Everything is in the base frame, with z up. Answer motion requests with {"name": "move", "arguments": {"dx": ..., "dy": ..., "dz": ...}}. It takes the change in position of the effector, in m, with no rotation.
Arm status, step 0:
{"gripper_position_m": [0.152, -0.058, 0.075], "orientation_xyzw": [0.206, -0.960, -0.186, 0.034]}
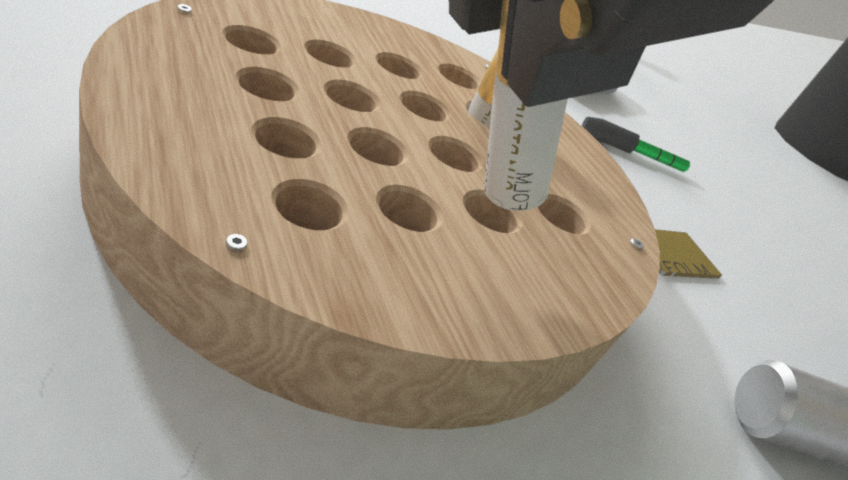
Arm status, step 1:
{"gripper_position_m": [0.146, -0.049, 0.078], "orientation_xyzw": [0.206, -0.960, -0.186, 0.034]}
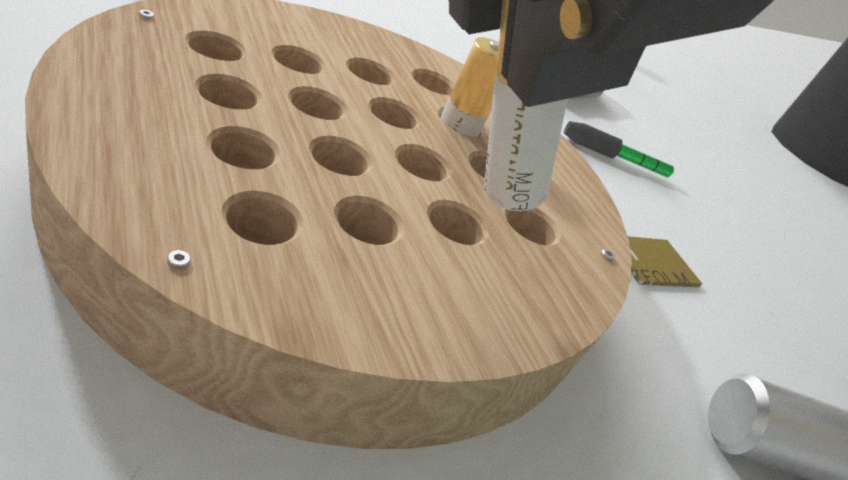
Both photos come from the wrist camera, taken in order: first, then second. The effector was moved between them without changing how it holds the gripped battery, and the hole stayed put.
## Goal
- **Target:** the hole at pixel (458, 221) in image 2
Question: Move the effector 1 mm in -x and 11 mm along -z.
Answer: {"name": "move", "arguments": {"dx": -0.001, "dy": 0.000, "dz": -0.011}}
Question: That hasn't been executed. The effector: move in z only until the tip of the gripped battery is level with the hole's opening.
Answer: {"name": "move", "arguments": {"dx": 0.000, "dy": 0.000, "dz": -0.020}}
